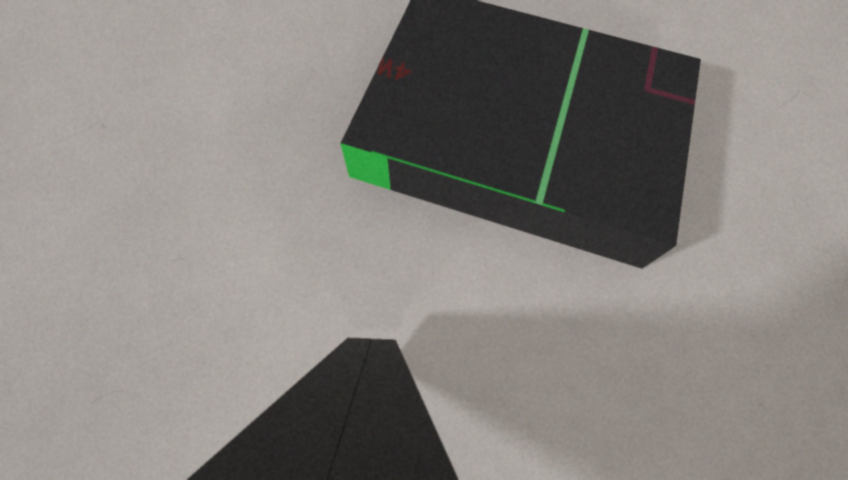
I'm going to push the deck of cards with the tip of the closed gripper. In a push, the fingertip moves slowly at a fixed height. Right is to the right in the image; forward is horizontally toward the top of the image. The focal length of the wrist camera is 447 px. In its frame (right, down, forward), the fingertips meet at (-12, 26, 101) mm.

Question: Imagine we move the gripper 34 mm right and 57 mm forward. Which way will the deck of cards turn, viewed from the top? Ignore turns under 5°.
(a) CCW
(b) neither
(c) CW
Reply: b
